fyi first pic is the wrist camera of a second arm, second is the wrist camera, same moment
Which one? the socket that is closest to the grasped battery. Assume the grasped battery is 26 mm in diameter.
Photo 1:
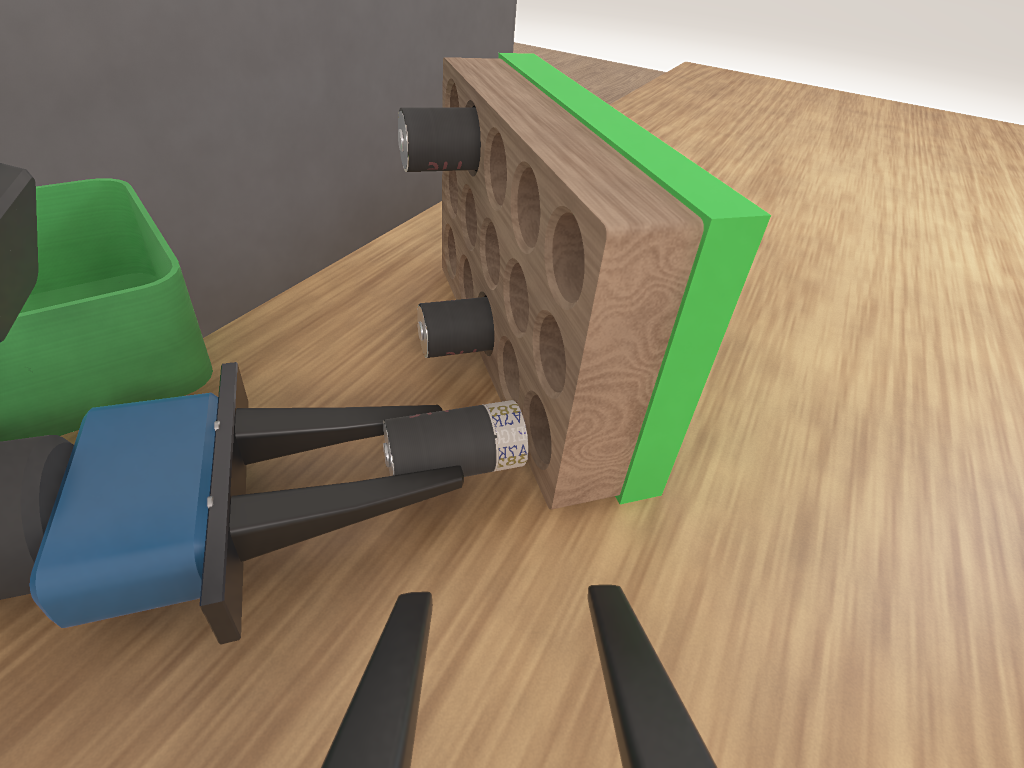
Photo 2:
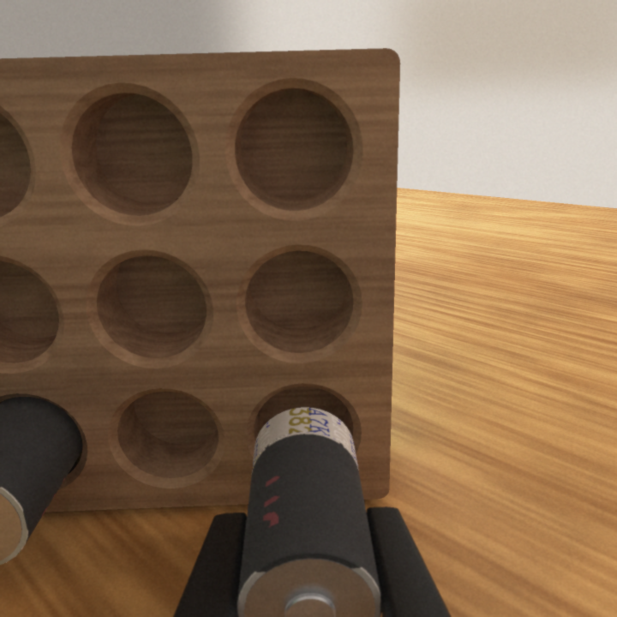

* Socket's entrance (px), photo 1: (536, 430)
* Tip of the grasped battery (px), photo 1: (517, 432)
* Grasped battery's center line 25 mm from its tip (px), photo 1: (455, 443)
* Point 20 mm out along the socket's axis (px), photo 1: (487, 438)
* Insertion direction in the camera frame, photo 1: [0.95, -0.14, 0.28]
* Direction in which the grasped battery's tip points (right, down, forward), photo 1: [0.95, -0.14, 0.28]
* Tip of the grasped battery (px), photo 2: (304, 450)
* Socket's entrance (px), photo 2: (303, 434)
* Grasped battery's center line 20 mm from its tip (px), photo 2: (306, 500)
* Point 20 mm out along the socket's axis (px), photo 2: (305, 480)
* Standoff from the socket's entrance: 8 mm
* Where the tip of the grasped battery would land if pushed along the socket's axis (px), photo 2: (303, 434)
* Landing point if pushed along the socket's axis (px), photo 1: (536, 429)
